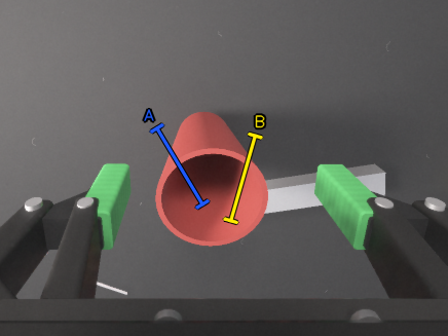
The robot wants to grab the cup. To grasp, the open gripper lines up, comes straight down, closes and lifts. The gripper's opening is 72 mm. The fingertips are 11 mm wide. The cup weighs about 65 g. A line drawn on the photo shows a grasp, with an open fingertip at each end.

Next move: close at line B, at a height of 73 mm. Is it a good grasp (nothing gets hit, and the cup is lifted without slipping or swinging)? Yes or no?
No
